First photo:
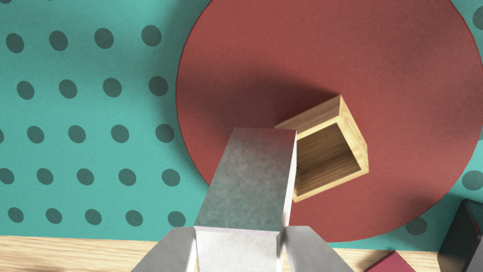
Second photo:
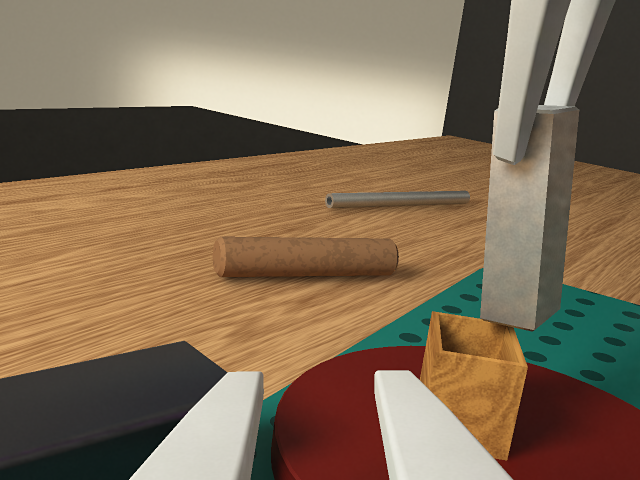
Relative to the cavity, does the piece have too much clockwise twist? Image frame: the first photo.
Yes.

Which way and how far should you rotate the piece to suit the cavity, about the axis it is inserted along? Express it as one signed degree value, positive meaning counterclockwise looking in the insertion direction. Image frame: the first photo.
+29°

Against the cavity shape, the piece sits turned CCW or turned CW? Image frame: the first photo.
CW

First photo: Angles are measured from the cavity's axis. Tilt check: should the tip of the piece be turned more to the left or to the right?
right

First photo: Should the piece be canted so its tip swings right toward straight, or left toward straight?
Right

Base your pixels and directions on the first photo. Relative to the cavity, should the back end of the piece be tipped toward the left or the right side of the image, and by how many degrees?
Toward the left side, 3 degrees

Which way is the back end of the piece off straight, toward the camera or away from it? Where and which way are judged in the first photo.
Away from the camera, by 6°.

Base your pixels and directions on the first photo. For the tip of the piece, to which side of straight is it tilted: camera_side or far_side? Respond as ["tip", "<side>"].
["tip", "camera_side"]

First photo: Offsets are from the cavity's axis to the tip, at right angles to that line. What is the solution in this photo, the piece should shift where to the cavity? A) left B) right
B

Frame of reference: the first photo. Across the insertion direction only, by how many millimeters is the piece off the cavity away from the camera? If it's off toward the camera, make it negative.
-1 mm
